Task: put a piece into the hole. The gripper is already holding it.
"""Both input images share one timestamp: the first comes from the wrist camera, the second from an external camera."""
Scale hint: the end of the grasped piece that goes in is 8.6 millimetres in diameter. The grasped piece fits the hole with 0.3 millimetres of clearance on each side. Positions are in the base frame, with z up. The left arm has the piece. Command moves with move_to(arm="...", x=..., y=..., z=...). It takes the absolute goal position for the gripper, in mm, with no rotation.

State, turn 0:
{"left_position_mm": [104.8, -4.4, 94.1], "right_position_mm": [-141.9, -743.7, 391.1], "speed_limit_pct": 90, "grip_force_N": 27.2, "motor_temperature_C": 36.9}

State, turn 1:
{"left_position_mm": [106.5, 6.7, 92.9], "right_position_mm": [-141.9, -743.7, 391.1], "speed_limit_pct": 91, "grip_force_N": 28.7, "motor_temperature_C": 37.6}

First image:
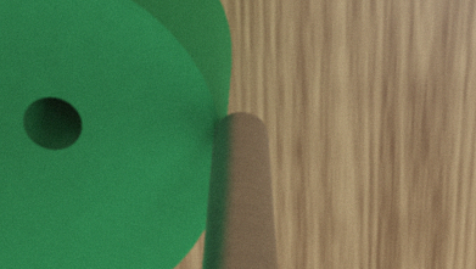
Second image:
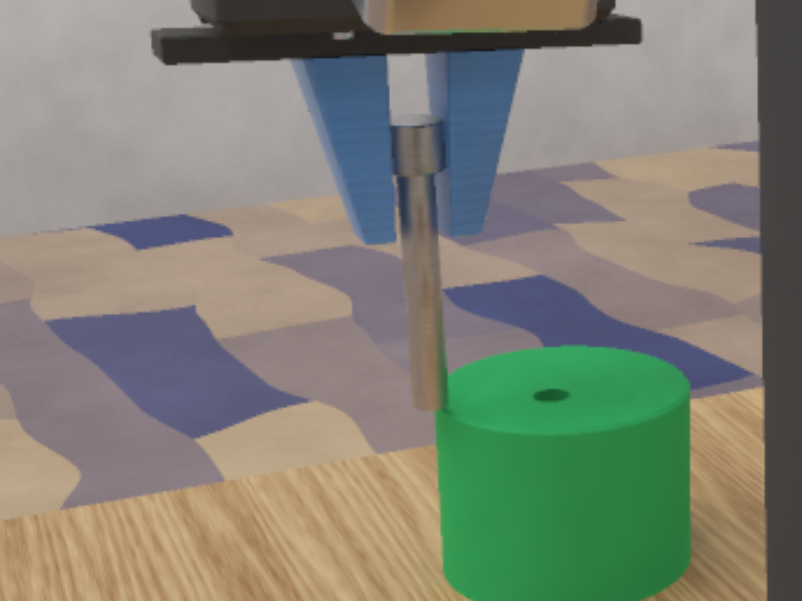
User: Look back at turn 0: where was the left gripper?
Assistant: [104.8, -4.4, 94.1]

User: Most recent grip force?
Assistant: 28.7 N
